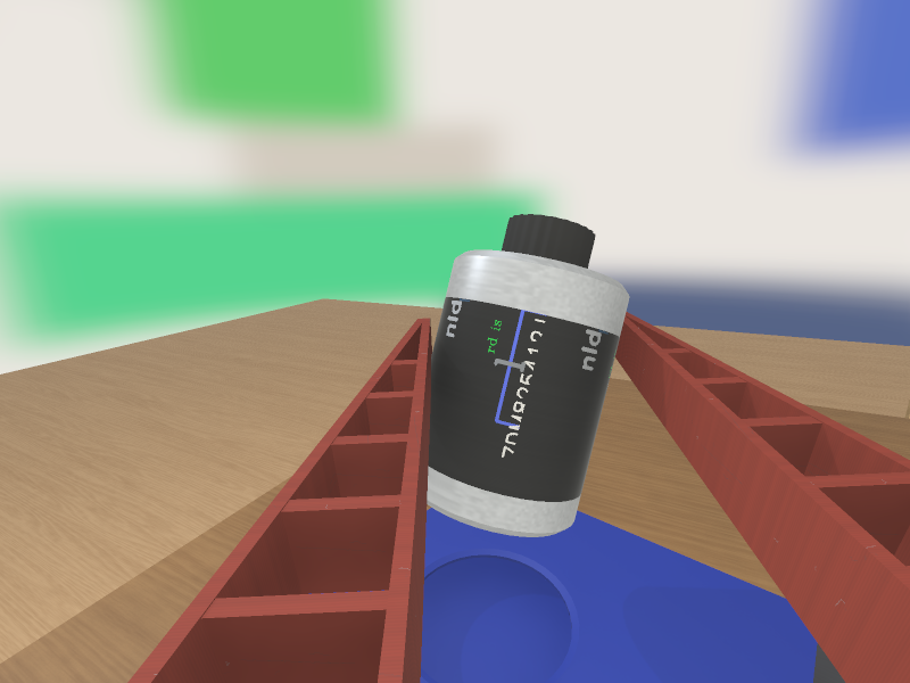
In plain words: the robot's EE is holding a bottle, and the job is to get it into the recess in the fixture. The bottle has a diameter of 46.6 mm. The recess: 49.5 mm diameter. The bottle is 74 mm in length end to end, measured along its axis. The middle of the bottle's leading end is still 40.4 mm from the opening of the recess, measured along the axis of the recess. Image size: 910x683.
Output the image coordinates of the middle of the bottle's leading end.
(486,497)

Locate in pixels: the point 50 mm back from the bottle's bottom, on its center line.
(529,317)

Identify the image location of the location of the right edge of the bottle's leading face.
(563,517)

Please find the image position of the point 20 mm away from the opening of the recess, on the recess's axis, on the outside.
(486,555)

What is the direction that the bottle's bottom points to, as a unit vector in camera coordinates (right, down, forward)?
[-0.23, 0.97, 0.03]

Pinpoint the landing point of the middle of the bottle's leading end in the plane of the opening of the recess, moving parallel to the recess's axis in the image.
(487,616)

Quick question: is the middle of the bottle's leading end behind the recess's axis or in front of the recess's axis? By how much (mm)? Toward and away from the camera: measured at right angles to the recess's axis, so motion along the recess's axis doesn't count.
in front, 1.7 mm

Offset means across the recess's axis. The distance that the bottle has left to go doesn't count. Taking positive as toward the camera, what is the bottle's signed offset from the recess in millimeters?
+1.7 mm

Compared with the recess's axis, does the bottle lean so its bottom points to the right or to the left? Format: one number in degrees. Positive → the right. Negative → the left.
-13.9

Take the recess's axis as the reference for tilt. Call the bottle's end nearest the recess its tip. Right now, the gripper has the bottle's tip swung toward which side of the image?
Left

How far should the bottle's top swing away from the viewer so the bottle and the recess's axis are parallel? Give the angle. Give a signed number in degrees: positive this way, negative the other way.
-14.9

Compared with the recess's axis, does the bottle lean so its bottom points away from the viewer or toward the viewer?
toward
